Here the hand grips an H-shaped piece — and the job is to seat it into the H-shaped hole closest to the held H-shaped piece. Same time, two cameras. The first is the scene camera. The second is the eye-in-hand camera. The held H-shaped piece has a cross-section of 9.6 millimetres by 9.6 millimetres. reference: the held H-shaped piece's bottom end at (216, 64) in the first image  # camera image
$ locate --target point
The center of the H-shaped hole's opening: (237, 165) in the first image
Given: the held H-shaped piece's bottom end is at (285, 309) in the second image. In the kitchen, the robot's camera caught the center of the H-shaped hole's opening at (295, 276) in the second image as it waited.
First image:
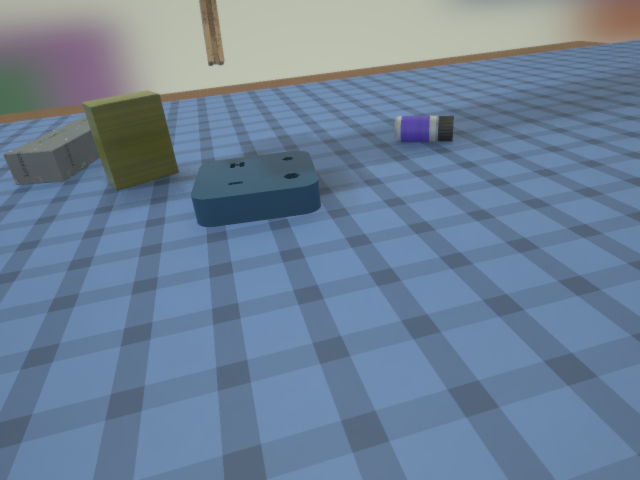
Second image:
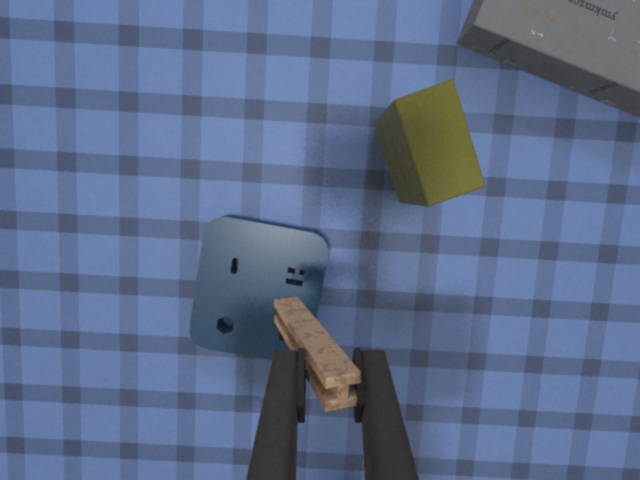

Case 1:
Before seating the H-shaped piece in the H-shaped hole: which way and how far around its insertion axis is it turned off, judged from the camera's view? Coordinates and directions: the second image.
counterclockwise 10°

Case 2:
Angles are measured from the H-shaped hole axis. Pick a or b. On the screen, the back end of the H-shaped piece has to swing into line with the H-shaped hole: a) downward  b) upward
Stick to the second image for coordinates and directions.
b

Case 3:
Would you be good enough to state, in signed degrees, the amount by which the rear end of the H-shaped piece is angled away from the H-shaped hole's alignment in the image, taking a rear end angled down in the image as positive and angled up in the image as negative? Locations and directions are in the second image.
+4°

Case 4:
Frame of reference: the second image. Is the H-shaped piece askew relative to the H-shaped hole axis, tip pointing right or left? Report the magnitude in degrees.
18 deg left

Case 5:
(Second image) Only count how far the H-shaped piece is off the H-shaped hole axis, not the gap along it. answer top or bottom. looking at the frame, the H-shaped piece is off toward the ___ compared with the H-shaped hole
top

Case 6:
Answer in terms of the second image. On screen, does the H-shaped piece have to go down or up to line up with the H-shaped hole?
Down

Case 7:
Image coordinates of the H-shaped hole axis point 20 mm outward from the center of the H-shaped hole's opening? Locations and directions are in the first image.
(232, 137)

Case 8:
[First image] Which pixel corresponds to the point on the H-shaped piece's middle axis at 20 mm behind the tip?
(211, 30)

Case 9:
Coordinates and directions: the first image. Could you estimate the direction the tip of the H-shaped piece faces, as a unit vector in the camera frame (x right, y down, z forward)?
[0.11, 0.98, 0.15]

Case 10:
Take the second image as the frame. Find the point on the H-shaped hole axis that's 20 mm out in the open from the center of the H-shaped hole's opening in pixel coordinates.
(292, 284)

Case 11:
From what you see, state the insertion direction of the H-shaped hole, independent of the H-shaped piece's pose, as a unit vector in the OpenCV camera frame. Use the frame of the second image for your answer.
[0.00, -0.12, 0.99]

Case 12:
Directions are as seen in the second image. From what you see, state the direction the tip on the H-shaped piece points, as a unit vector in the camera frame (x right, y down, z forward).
[-0.32, -0.18, 0.93]

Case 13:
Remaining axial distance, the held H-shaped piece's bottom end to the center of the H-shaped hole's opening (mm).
68 mm

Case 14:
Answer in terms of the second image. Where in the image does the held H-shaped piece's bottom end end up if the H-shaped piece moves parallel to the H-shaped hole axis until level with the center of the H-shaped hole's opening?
(295, 274)

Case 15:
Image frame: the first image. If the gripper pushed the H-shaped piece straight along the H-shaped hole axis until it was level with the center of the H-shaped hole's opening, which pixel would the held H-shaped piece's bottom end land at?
(235, 165)

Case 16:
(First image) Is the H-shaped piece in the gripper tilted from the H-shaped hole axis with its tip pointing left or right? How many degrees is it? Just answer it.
2 deg left

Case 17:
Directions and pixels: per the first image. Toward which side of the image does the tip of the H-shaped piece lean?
Left
